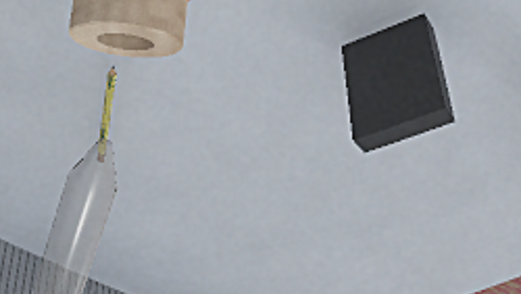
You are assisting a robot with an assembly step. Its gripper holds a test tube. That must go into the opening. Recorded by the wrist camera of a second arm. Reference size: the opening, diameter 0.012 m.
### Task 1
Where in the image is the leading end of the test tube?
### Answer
(105, 141)
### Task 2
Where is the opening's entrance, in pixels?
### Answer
(125, 42)
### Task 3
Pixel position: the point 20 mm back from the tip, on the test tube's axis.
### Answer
(80, 220)
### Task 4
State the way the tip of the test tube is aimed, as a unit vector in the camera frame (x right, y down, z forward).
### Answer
[0.34, -0.93, -0.16]
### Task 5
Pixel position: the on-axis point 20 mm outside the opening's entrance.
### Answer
(114, 137)
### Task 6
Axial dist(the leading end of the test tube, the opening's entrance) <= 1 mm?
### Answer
no
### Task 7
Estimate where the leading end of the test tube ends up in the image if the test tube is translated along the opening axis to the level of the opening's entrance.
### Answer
(117, 46)
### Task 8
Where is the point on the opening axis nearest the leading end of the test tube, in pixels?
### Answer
(113, 139)
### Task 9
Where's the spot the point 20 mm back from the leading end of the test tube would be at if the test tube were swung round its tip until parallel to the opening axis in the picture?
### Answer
(95, 238)
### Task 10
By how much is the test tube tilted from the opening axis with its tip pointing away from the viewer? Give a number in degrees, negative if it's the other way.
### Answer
-33
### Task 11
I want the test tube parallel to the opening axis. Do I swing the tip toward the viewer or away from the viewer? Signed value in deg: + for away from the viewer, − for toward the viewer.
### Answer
33
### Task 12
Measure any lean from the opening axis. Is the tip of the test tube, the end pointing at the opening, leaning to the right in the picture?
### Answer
Yes
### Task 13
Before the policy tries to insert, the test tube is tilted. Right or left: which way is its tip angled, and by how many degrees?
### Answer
Right, 11 degrees
